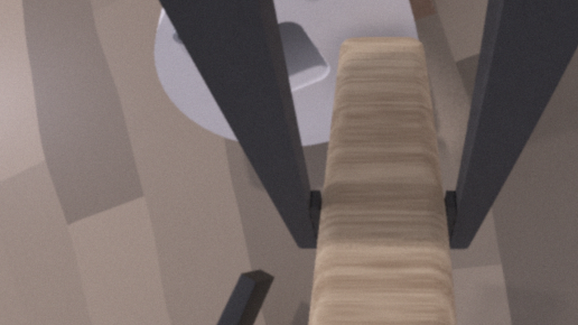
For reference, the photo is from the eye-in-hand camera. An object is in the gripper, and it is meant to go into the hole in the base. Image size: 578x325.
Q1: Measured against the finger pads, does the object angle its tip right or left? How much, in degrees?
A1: 0°
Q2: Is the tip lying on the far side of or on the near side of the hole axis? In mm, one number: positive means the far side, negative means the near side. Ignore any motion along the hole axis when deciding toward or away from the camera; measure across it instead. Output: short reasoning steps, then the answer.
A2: Tip at (382, 72), hole at (277, 62)
Gap along the axis ≈ 5.6 mm
Pushed straight in, it lands at (380, 60)
Its miss has a component of 7.2 px to the far side
Scale that way ≈ 2.39 px/mm
Offset = 7.2 / 2.39 = 3.0 mm
=> 3.0
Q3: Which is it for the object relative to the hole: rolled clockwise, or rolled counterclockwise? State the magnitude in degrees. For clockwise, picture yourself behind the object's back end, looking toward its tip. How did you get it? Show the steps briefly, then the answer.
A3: Across its tip, its midline runs from (343, 73) to (420, 72)
Matched to the hole, that would run from (347, 85) to (417, 59)
So it's rolled about 22° clockwise
=> 22° clockwise
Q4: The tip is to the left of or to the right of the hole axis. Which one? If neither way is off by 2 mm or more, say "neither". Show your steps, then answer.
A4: Tip at (382, 72), hole at (277, 62)
Gap along the axis ≈ 5.6 mm
Pushed straight in, it lands at (380, 60)
Its miss has a component of 102.4 px right
Scale that way ≈ 3.25 px/mm
Offset = 102.4 / 3.25 = 31.5 mm
=> Right
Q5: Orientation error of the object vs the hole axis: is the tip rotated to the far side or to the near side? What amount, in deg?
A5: 15° to the far side
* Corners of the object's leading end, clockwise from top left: (342, 39), (421, 38), (419, 105), (345, 105)
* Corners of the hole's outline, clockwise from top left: (219, 52), (294, 17), (333, 73), (263, 102)
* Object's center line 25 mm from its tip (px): (382, 115)
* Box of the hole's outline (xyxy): [219, 17, 333, 102]
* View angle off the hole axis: 41°
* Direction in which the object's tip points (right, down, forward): [0.05, -0.75, 0.66]
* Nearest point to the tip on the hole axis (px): (277, 74)
